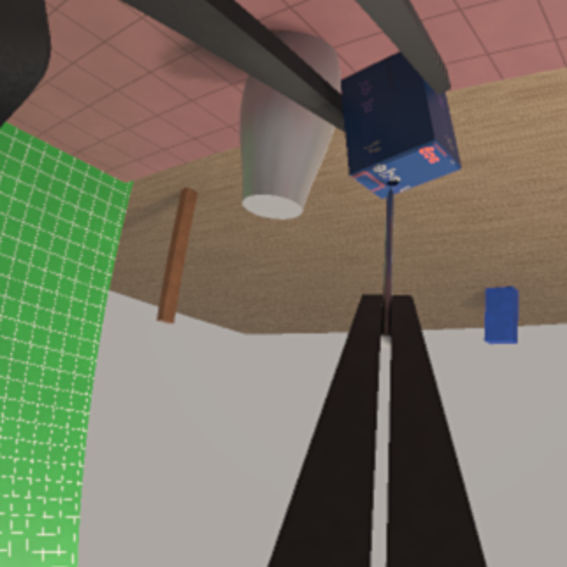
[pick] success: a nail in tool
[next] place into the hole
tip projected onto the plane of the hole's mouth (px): [390, 185]
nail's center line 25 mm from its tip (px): [389, 243]
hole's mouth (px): [392, 183]
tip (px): [390, 188]
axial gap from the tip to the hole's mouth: 1.2 mm
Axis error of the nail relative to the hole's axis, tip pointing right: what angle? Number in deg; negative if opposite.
6
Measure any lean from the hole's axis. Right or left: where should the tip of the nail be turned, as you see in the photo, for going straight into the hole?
left
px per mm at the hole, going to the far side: 1.5
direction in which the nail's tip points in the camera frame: [0.02, -0.76, 0.66]
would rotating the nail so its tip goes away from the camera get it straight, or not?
no
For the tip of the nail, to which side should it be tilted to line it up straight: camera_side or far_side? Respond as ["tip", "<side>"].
["tip", "camera_side"]
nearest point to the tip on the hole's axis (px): [393, 186]
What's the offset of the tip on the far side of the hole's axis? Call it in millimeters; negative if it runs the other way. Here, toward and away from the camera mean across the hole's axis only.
1.0
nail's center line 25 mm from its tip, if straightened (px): [400, 257]
